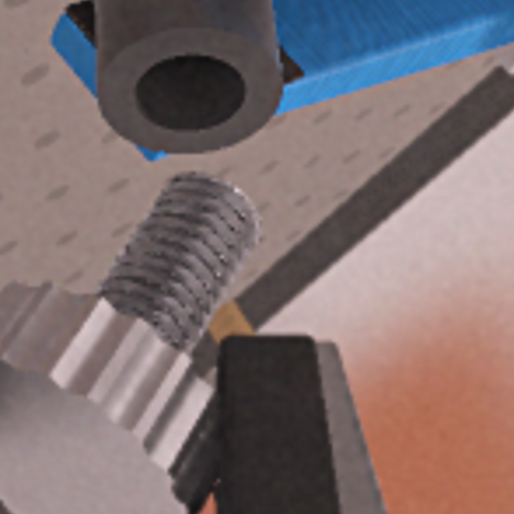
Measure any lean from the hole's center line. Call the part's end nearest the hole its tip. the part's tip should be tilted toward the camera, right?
yes
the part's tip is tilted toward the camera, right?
no
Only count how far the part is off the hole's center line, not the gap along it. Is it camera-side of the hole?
No.
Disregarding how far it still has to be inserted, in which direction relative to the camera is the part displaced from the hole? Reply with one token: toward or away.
away
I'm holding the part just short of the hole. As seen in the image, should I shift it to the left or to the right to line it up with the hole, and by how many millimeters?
To the left, 1.7 mm
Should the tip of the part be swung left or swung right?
It should be swung left.
